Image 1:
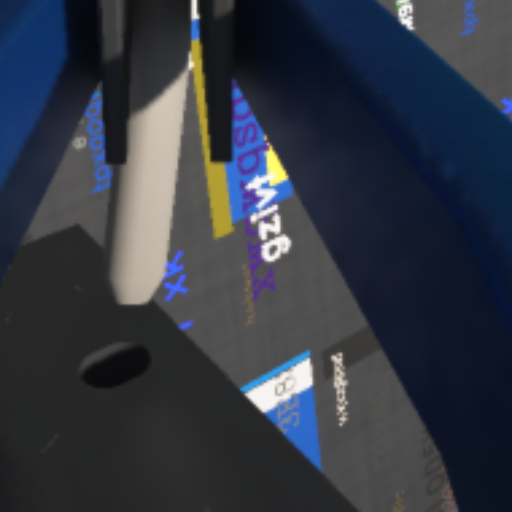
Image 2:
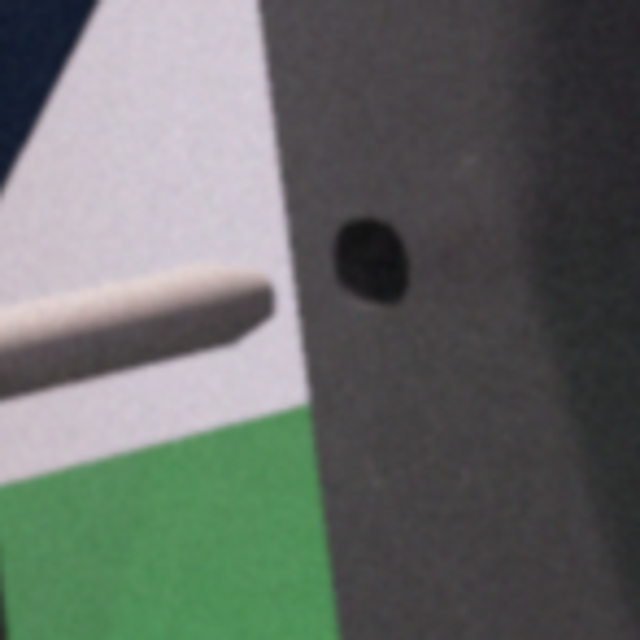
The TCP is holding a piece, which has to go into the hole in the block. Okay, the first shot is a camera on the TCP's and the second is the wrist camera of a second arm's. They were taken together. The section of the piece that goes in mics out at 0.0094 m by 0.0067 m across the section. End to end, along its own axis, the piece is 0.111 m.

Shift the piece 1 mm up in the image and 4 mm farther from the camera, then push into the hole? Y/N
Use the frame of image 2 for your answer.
No. That move goes the wrong way. Swing the piece's rear end 15° closer to the camera, pivoting on its leading end. Turn it 7° counterclockwise, as seen from its rear end. Shift the piece 1 mm up in the image and 4 mm closer to the camera. Then guide it straight in.
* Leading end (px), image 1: (130, 297)
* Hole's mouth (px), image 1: (115, 364)
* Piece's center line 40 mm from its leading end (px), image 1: (160, 22)
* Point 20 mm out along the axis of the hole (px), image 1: (101, 241)
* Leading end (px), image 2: (263, 293)
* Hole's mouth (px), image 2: (371, 263)
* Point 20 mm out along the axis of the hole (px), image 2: (177, 304)
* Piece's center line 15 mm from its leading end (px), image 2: (95, 333)
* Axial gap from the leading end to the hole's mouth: 9 mm
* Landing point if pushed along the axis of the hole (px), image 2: (344, 276)
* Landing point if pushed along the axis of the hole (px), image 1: (135, 349)
